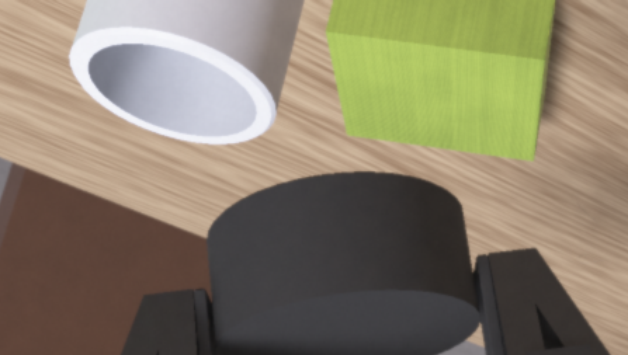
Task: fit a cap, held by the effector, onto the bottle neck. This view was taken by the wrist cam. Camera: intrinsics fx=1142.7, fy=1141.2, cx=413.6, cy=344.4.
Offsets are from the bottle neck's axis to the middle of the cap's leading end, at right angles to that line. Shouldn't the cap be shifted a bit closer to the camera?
Yes
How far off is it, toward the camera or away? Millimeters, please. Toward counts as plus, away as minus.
-6.0 mm
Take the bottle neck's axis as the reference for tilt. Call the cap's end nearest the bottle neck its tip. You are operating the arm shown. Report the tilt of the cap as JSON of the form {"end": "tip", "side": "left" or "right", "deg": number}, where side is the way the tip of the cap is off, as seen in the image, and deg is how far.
{"end": "tip", "side": "left", "deg": 18}
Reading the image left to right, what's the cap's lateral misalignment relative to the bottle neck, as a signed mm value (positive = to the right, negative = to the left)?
+18.3 mm
